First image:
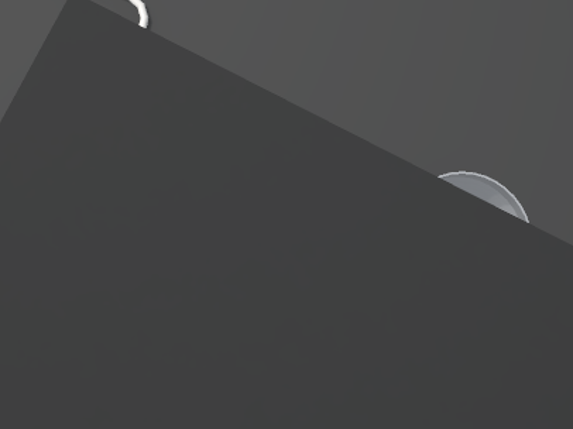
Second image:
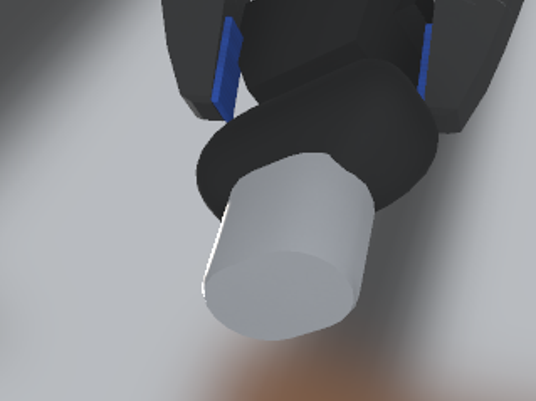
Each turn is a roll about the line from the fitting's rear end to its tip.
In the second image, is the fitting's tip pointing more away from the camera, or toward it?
toward

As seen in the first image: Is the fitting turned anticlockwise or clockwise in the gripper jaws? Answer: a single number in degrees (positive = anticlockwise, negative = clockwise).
-28
